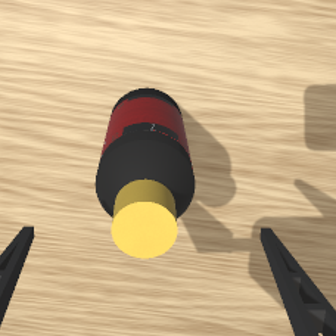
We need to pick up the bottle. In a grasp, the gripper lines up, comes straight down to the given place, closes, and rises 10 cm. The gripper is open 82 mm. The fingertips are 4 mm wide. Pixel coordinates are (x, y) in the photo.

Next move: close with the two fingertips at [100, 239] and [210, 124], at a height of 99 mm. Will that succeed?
Yes
